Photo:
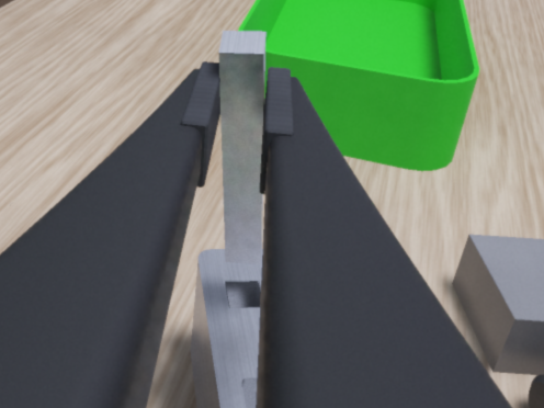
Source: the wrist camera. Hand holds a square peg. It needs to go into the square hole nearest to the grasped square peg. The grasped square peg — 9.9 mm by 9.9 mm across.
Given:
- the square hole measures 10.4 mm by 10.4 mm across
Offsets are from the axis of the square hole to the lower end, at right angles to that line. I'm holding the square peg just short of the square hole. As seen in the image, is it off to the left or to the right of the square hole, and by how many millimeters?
To the left, 1.7 mm
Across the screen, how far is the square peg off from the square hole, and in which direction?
1.7 mm to the left
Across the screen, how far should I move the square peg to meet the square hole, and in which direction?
1.7 mm to the right
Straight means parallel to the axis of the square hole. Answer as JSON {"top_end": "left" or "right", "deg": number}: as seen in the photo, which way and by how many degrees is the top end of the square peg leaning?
{"top_end": "left", "deg": 5.2}
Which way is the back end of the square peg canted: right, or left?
It's canted left.
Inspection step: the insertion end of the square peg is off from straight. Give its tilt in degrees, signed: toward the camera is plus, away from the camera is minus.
-6.2°
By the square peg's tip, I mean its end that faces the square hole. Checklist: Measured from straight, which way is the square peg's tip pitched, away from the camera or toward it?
The tip is pitched 6.2° away from the camera.
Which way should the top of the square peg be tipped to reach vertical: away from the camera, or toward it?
away
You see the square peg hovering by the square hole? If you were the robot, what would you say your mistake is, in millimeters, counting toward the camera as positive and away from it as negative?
+2.8 mm
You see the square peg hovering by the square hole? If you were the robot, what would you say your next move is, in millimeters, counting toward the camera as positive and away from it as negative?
-2.8 mm
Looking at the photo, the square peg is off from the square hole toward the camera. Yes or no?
Yes
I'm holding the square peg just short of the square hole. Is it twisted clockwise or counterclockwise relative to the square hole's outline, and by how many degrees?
Clockwise, 13.6 degrees.
